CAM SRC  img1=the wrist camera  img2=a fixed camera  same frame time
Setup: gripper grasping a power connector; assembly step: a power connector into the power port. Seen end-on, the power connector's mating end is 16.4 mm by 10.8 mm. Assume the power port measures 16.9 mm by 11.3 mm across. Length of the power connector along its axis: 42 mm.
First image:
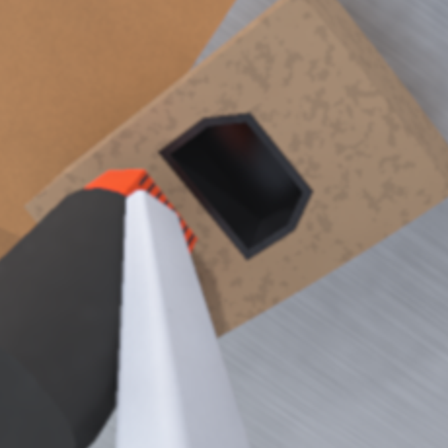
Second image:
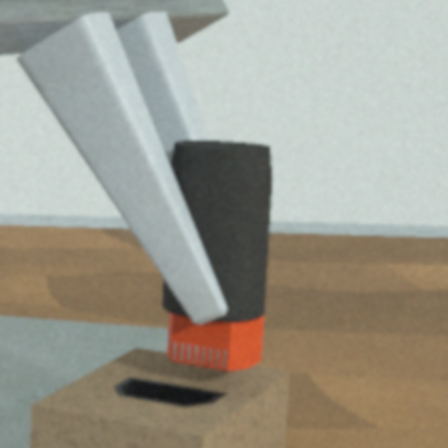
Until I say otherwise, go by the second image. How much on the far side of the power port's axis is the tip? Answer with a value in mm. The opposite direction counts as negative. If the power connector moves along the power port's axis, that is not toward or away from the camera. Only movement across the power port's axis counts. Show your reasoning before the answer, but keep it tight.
The second image: tip at [209, 360], power port at [165, 393]
The first image: tip at [141, 222], power port at [241, 180]
Let g be the gap along the axis, d the offset away from the second image's camera, and s the offset to the right in the second image
s ≈ 7.8 mm
In the second image it looks 6.9 mm out along the axis: 0.96 g + 0.27 d = 6.9
In the first image it looks 11.2 mm out along the axis: 0.43 g + 0.9 d - 0.1 s = 11.2
Solving: g = 4.0 mm, d = 11.4 mm
Answer: 11.4
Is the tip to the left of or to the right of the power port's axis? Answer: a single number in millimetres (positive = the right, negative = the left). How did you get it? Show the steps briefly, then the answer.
Tip at [209, 360], power port at [165, 393]
Gap along the axis ≈ 3.9 mm
Pushed straight in, it lands at [208, 380]
Its miss has a component of 42.5 px to the right
Scale that way ≈ 5.43 px/mm
Offset = 42.5 / 5.43 = 7.8 mm
Answer: 7.8
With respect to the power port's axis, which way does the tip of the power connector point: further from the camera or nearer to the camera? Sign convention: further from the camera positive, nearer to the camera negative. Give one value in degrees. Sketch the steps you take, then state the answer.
If it were straight, the power connector would be seen about 76° from end-on
It's seen about 75° from end-on
Its rear end leans 76 - 75 = 1° nearer to the camera, so its tip points further from the camera
Answer: 1
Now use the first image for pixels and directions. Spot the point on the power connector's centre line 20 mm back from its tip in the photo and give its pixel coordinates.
[83, 297]
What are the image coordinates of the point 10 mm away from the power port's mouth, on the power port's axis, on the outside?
[224, 212]
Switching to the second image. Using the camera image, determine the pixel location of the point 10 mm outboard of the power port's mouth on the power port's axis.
[167, 341]
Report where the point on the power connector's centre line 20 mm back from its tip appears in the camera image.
[215, 259]
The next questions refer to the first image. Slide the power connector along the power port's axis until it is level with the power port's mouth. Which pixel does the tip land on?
[150, 210]
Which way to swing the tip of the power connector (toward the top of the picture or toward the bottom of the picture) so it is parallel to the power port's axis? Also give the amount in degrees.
0°
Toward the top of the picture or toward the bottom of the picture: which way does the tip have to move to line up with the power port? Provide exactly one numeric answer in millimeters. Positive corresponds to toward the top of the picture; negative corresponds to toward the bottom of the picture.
6.2
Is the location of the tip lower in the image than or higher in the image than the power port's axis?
lower
